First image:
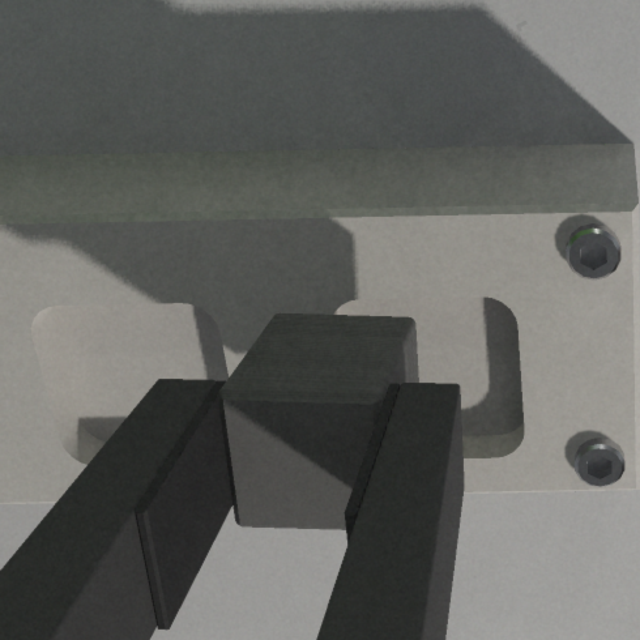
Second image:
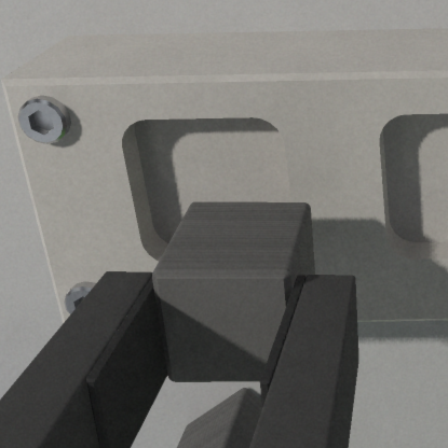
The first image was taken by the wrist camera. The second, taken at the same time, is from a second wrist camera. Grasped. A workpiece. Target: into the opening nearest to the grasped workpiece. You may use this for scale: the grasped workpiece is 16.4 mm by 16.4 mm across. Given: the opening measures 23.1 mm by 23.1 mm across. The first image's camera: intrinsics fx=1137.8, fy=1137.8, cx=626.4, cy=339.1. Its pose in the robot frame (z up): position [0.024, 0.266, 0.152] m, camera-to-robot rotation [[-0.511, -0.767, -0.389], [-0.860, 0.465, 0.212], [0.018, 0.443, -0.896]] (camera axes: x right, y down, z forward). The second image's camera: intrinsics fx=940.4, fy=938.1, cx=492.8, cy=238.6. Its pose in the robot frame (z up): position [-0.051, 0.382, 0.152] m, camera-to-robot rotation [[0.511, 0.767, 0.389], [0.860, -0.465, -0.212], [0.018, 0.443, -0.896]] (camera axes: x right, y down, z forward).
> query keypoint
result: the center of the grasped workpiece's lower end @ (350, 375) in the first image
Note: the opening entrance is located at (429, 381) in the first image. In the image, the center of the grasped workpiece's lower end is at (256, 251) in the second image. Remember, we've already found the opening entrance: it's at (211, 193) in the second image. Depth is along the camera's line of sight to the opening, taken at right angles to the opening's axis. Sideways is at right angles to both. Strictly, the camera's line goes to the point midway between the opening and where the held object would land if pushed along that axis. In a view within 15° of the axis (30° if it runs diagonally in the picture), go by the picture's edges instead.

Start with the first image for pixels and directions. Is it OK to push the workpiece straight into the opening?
Not yet. Tilt the workpiece's tail end 2° right, pivoting on its leading end. Roll it 2° counterclockwise, as seen from its tail end. Move the workpiece 9.2 mm right. Then slide it straight in.
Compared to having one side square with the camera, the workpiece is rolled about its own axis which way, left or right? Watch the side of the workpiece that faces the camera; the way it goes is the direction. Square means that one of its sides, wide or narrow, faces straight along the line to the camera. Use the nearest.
left
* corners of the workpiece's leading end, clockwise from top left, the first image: (281, 316), (410, 320), (416, 432), (294, 428)
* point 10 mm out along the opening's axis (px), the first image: (418, 421)
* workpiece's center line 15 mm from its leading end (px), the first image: (318, 439)
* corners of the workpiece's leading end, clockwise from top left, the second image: (197, 204), (305, 205), (312, 296), (209, 296)
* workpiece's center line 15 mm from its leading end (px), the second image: (235, 308)
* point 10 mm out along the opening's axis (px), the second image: (192, 222)
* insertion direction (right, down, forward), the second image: [-0.02, -0.44, 0.90]
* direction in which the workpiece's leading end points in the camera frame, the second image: [-0.05, -0.46, 0.88]
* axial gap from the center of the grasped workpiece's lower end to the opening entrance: 8.4 mm
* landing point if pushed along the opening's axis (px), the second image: (267, 226)
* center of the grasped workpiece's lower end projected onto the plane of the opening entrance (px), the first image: (364, 344)
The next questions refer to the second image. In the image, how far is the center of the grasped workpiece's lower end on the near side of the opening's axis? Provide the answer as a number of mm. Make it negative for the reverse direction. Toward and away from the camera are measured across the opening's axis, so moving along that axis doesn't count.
-0.6
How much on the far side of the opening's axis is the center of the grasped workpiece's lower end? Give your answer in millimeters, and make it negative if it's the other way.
0.6
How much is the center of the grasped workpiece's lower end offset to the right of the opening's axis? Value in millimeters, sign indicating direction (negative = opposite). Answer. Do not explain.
9.4
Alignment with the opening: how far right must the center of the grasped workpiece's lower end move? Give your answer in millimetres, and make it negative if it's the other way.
-9.4
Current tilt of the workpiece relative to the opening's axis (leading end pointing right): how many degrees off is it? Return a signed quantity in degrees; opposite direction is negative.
-2
